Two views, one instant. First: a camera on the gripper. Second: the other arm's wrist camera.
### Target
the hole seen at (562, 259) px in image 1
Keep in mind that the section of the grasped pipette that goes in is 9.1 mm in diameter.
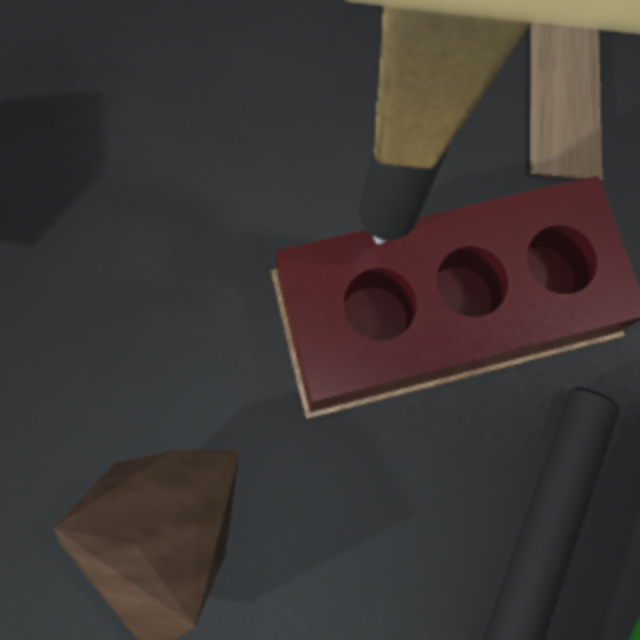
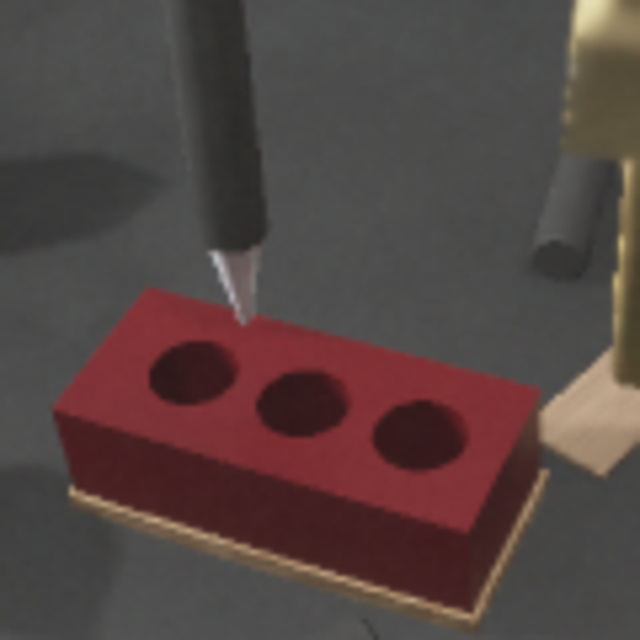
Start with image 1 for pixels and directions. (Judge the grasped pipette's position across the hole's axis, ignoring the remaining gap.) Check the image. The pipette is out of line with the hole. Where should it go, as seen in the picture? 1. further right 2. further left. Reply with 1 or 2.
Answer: 1

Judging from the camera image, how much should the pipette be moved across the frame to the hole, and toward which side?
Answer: 39.9 mm toward the right

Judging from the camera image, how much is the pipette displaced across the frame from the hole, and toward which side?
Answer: 39.9 mm toward the left

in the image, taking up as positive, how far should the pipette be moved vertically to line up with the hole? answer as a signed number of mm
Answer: -3.1 mm

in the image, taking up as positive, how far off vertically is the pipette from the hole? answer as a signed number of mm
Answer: +3.1 mm

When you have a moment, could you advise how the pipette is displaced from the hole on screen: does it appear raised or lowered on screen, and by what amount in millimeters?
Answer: Raised, 3.1 mm
